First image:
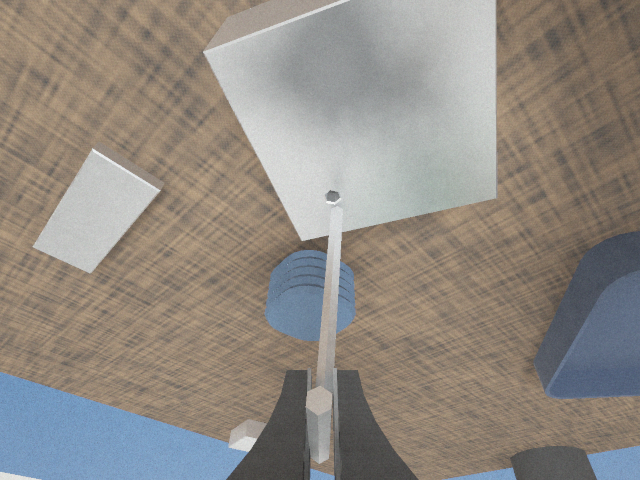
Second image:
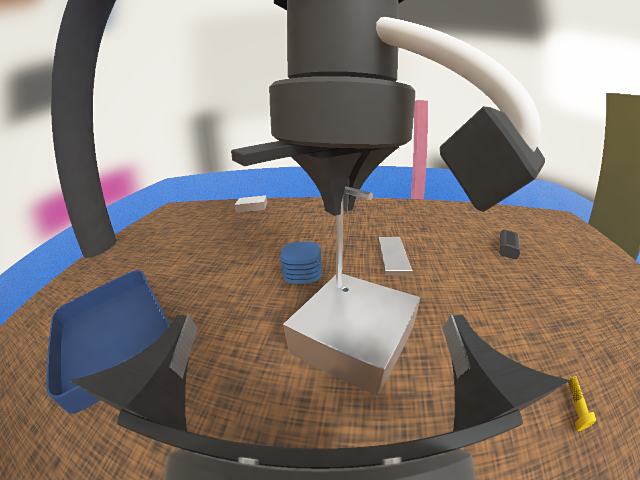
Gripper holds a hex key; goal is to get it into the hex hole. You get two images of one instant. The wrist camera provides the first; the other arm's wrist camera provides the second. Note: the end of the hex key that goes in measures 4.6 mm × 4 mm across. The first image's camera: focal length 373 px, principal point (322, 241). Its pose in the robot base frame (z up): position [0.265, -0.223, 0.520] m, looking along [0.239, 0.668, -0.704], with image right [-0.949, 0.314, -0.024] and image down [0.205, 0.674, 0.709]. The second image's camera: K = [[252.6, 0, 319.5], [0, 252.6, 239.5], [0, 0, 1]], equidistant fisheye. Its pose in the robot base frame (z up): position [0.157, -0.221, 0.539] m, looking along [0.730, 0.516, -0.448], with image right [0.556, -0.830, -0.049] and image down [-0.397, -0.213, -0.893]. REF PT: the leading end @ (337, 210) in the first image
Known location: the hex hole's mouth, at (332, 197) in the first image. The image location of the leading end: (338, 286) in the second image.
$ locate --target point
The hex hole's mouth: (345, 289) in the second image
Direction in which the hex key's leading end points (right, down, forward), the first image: [0.08, -0.72, 0.69]
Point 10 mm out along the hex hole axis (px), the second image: (345, 278)
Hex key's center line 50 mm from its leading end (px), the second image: (339, 224)
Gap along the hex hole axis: 0.3 mm
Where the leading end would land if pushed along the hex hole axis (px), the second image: (338, 287)
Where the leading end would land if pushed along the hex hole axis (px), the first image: (337, 210)

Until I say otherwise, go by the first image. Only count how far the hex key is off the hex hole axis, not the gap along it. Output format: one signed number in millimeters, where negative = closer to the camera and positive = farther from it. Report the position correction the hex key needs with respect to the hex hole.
-5.7

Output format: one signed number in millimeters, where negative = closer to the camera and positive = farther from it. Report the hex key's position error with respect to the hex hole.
5.7

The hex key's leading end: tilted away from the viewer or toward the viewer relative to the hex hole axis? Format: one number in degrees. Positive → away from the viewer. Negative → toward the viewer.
-1.0

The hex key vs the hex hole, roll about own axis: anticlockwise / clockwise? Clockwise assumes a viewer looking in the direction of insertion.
Clockwise

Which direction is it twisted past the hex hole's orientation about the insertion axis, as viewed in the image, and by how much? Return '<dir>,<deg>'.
clockwise,18.4

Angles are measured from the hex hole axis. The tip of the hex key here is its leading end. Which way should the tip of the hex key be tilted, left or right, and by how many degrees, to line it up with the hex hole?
Left, 3.0 degrees

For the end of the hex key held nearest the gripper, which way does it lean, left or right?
left
